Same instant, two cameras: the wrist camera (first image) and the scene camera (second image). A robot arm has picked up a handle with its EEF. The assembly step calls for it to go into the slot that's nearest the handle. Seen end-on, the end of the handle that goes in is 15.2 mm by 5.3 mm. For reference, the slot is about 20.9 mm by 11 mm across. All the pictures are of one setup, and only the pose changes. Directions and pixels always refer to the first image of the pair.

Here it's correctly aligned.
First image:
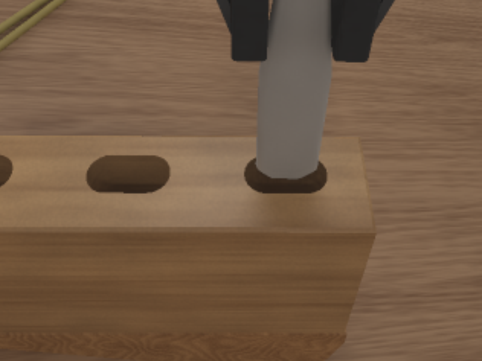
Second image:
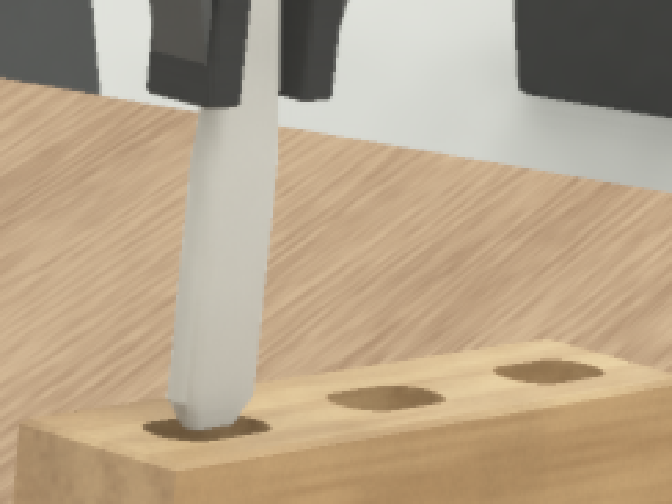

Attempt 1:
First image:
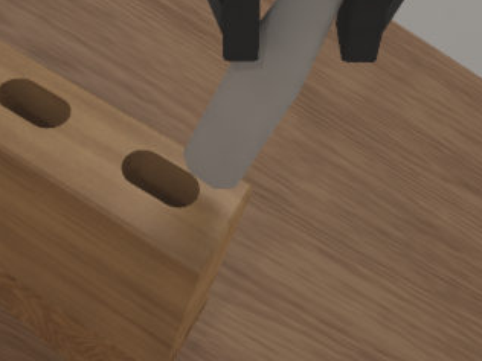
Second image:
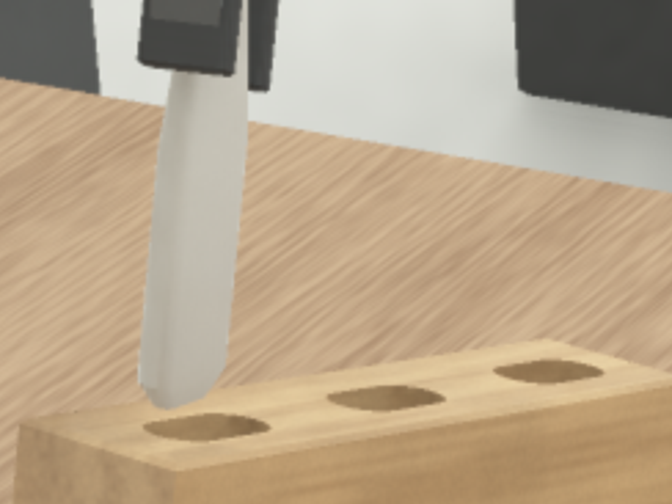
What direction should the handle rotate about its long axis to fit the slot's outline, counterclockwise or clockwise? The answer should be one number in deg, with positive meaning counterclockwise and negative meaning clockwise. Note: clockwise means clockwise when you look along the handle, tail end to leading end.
-1
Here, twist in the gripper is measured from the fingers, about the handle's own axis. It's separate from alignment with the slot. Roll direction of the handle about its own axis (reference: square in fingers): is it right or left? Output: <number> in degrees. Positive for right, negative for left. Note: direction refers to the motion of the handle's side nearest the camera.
-25
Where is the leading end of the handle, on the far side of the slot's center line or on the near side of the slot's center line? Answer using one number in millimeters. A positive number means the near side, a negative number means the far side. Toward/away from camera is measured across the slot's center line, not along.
0
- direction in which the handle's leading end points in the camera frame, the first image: [-0.40, 0.72, 0.57]

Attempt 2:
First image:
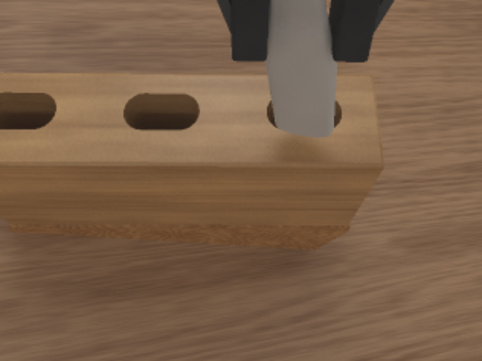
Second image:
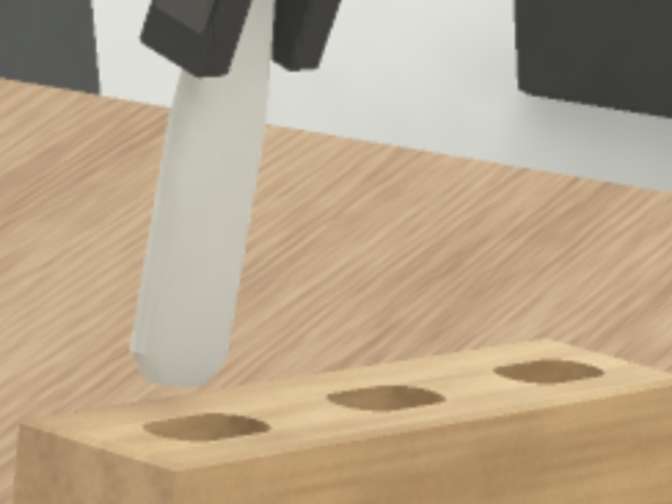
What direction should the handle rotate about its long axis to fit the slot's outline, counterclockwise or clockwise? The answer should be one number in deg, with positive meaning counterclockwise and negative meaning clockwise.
12
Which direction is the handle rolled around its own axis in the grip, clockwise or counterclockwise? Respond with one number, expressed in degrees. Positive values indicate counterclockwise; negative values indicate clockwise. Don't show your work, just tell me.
-12
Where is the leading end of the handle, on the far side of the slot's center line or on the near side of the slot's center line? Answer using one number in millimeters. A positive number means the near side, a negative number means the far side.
7
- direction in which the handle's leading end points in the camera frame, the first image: [0.09, 0.52, 0.85]
